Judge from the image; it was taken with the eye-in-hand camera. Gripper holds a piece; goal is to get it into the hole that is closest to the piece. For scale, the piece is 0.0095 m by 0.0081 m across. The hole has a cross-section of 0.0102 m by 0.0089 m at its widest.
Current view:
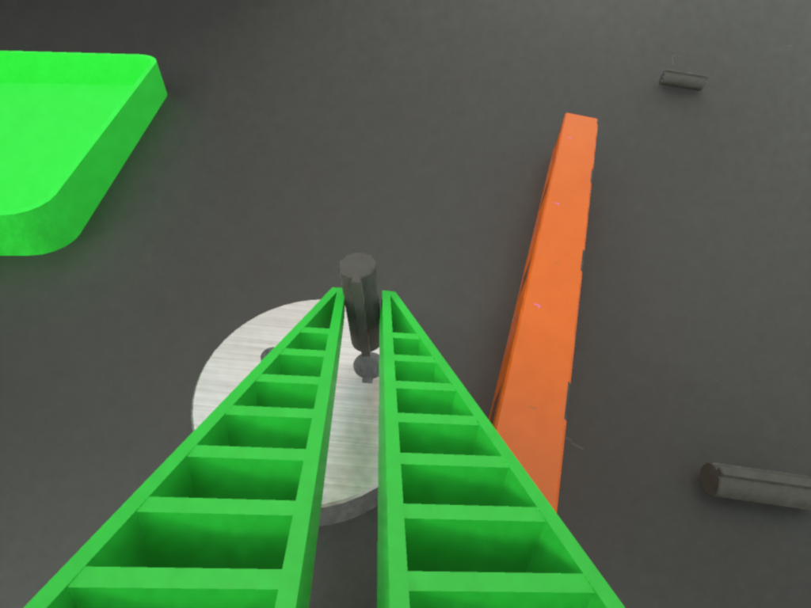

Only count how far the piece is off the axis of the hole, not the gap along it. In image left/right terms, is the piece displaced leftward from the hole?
Yes

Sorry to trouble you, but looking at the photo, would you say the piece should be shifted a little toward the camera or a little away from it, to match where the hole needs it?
toward

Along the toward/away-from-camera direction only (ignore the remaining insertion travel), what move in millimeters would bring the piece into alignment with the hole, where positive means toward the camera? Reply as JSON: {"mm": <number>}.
{"mm": 1.8}

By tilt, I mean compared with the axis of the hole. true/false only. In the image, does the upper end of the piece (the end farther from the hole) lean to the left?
true

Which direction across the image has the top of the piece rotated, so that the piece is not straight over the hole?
Left

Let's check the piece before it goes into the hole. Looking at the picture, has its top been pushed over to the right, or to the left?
Left

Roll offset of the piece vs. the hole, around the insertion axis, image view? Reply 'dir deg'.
ccw 5

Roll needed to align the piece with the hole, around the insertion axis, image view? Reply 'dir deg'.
cw 5
